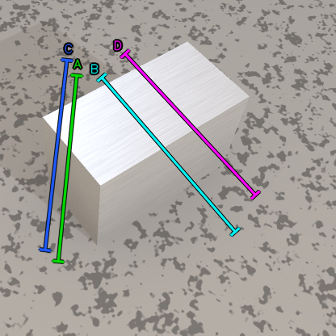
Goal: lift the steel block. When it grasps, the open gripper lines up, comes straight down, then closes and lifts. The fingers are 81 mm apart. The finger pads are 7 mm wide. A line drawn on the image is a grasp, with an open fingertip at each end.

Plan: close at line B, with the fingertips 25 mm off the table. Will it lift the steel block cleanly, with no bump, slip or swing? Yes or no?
Yes
